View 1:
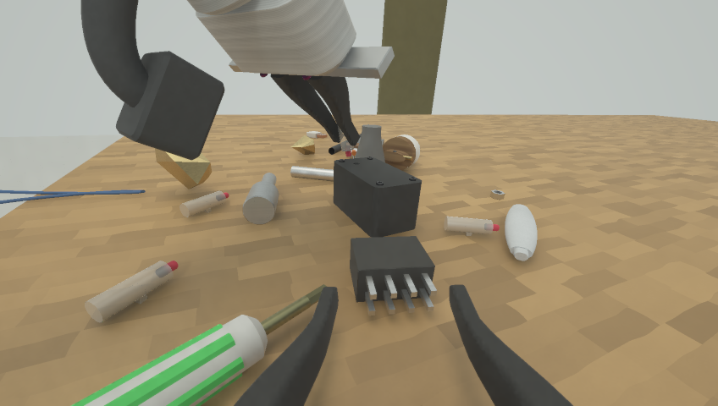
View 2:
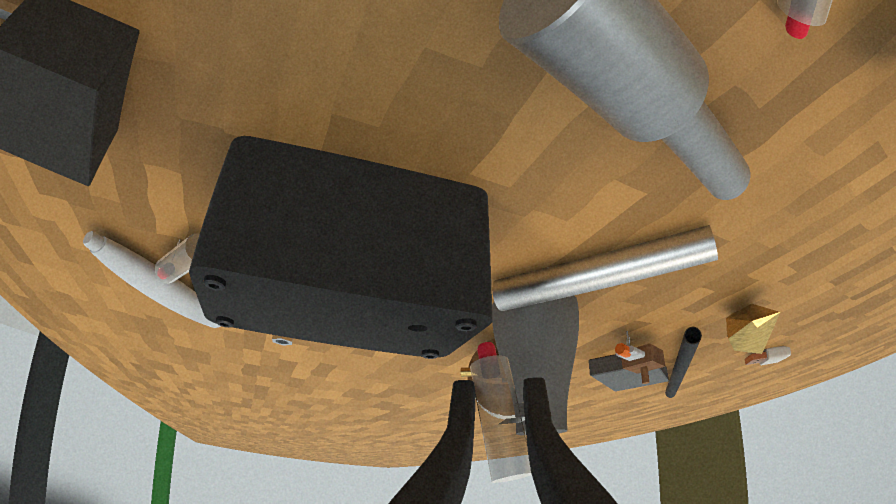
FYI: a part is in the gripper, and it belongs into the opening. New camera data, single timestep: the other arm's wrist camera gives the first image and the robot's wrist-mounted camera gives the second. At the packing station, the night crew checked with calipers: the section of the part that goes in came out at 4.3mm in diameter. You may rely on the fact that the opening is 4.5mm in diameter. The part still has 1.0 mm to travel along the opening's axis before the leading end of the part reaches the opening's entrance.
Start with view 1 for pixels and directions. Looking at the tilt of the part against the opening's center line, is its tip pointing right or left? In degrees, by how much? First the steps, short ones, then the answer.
Tip at (348, 156)
10 mm back along its center line: (346, 143)
If it were straight, that would be at (349, 143)
The difference has a component of 2.6 px left
At about 1.33 px/mm, that's 2.6 / 1.33 = 2.0 mm
Its rear end leans asin(2.0 / 10) = 12° that way, so its tip points right
Answer: Right, 12°

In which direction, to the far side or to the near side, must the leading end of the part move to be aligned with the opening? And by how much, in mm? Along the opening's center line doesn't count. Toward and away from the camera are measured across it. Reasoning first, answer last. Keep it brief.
View 1: tip at (348, 156), opening at (356, 163)
View 2: tip at (485, 345), opening at (417, 328)
Let g be the gap along the axis, d the offset away from view 1's camera, and s the offset to the right in view 1
s ≈ -5.9 mm
In view 1 it looks 5.5 mm out along the axis: 0.96 g + 0.27 d = 5.5
In view 2 it looks 16.3 mm across the axis (right is positive): 0.72 d - 0.69 s = 16.3
Solving: g = 1.0 mm, d = 17.0 mm
Answer: Near side, 17.0 mm

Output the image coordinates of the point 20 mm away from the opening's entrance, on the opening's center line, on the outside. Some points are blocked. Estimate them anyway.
(357, 135)

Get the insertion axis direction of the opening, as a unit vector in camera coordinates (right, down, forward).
[-0.05, 0.92, 0.39]

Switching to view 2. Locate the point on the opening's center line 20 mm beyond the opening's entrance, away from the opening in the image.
(414, 417)

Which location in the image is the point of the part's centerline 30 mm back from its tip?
(510, 467)

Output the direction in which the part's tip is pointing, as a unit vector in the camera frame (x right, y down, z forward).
[-0.15, -0.80, 0.58]

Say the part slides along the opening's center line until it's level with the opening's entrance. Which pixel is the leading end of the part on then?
(485, 341)

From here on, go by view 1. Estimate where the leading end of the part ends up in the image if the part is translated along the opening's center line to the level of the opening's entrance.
(348, 157)

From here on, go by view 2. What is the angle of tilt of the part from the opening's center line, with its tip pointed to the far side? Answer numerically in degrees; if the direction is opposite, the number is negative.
7

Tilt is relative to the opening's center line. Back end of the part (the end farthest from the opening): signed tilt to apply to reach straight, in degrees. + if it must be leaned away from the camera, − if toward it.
7°
